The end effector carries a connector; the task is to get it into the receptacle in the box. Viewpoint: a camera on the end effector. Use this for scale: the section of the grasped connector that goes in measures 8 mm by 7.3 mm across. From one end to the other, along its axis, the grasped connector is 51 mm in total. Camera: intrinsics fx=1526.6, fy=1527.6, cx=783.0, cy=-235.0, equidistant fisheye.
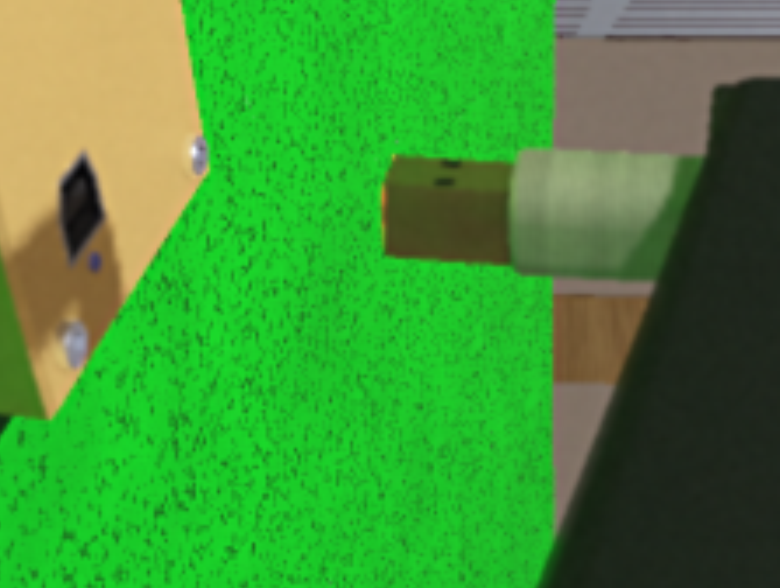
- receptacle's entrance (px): (79, 205)
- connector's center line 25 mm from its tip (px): (655, 218)
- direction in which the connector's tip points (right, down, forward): [-1.00, -0.04, -0.05]
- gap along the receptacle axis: 31.5 mm
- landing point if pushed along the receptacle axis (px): (88, 181)
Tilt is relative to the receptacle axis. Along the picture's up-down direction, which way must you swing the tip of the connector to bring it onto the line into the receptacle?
Downward
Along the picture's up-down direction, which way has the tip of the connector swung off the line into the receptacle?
Upward
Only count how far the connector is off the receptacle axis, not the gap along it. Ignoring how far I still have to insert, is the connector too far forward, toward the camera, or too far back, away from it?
It's too far back.
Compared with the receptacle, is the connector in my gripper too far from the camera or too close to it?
It's too far from the camera.
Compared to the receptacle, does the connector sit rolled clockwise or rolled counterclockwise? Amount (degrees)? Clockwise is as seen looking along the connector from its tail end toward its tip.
clockwise, 2°
